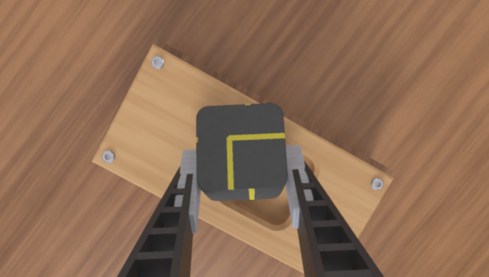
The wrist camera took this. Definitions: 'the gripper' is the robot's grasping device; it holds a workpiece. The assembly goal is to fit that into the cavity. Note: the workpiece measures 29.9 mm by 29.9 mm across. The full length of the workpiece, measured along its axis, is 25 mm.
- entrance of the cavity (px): (267, 179)
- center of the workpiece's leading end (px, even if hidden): (242, 161)
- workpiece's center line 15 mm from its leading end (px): (241, 153)
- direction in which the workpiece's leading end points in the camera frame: [0.02, 0.27, 0.96]
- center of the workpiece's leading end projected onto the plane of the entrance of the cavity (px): (242, 159)
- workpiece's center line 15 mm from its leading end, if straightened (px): (243, 168)
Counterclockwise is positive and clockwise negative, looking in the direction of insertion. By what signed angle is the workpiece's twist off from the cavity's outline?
+31°
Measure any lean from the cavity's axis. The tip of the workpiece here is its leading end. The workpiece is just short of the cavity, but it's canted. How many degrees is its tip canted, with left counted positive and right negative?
-2°
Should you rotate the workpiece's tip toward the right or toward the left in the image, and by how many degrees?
Toward the left, 2°
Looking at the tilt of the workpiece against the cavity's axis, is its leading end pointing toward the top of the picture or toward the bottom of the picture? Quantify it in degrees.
21° down
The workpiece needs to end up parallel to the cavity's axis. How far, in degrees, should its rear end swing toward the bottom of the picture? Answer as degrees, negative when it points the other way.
+21
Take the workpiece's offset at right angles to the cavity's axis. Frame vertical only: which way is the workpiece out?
Toward the top
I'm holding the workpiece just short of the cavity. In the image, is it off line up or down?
up
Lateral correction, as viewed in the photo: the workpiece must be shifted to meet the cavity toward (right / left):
Right
